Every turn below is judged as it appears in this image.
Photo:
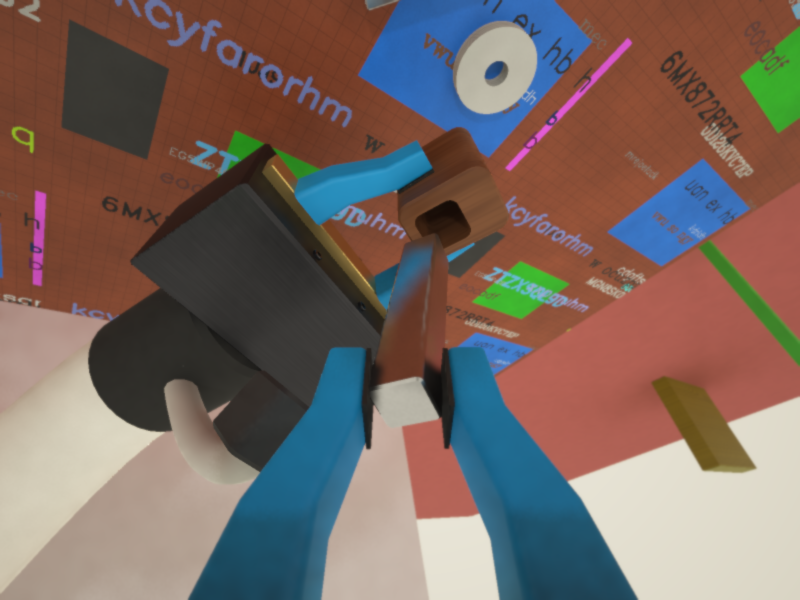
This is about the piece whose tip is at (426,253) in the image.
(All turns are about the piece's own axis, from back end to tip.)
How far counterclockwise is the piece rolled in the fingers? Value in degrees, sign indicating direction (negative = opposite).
23
